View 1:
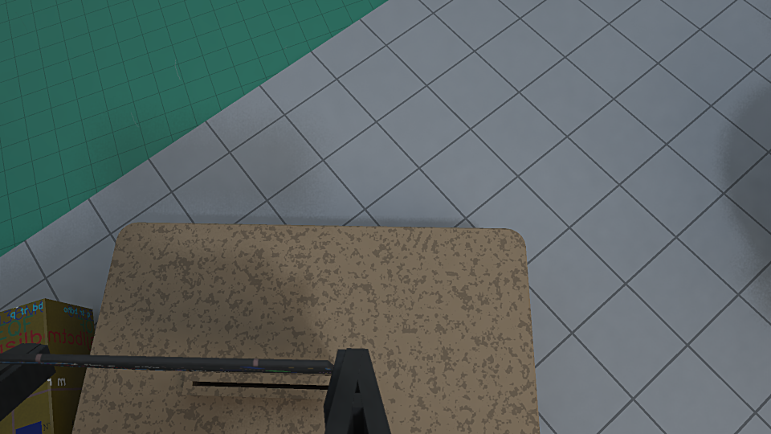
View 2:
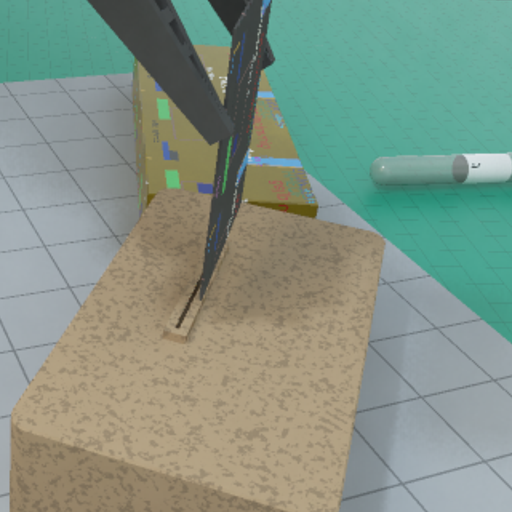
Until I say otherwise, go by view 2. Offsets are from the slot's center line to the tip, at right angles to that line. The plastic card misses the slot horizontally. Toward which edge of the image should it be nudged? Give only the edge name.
left

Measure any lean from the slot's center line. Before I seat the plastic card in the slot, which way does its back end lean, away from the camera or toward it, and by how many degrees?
Toward the camera, by 6 degrees.

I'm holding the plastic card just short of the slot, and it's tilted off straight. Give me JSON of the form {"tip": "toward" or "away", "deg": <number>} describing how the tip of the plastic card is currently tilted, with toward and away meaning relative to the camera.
{"tip": "away", "deg": 6}

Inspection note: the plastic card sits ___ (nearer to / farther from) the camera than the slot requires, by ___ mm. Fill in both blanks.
Farther from, 5.7 mm

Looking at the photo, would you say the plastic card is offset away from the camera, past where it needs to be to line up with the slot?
Yes

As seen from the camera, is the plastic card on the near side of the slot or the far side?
far
